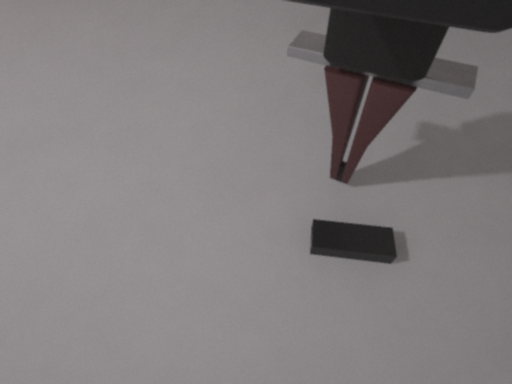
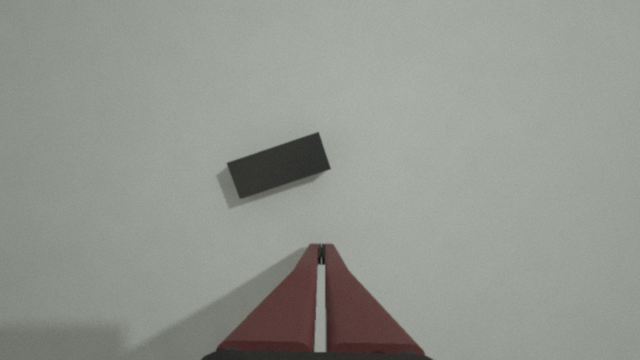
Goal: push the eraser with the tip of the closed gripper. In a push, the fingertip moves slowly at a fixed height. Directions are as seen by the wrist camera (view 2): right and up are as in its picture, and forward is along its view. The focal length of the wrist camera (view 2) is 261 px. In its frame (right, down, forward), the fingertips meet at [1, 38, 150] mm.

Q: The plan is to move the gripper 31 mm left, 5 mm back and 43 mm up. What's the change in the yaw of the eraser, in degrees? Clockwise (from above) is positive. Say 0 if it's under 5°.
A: 25
